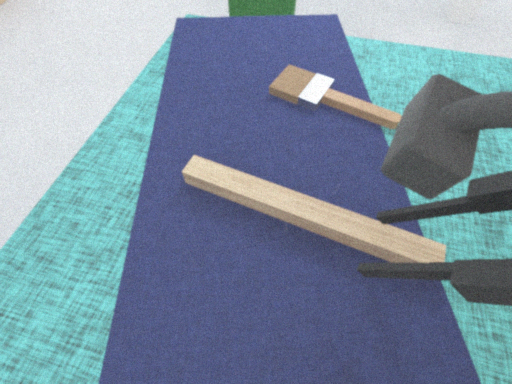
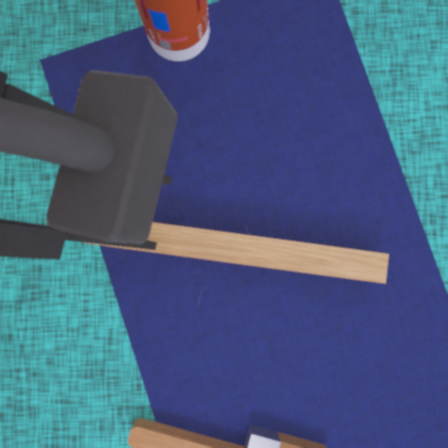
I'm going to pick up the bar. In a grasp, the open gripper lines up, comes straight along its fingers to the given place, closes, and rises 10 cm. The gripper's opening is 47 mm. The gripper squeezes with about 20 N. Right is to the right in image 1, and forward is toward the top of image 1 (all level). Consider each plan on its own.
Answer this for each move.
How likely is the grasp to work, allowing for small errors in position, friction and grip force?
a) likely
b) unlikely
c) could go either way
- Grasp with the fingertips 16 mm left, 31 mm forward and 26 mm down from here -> a
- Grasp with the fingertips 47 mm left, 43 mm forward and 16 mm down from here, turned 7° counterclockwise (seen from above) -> c
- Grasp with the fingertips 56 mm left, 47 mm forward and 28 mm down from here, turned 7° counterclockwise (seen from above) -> a
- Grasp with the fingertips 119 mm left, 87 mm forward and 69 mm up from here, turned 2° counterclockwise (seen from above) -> b
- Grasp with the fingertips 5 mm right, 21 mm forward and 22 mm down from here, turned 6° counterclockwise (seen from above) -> a
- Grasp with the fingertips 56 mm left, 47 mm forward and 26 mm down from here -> a
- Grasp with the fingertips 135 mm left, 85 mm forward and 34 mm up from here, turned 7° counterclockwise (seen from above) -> b
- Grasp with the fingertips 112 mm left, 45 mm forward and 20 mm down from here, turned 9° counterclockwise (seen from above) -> b
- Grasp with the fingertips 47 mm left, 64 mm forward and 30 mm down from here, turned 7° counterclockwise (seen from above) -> b
